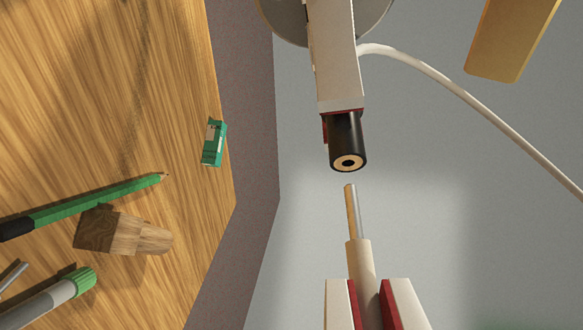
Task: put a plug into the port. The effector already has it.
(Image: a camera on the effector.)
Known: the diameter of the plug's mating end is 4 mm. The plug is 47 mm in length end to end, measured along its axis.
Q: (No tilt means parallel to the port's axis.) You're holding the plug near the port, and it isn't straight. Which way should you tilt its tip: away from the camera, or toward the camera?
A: away
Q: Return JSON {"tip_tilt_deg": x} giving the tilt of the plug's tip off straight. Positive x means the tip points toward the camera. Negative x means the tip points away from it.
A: {"tip_tilt_deg": 3}
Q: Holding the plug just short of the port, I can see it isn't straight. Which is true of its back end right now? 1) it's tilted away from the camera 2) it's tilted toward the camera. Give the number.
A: 1
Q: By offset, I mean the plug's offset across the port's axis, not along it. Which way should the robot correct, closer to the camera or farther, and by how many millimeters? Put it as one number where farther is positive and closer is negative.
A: -2 mm
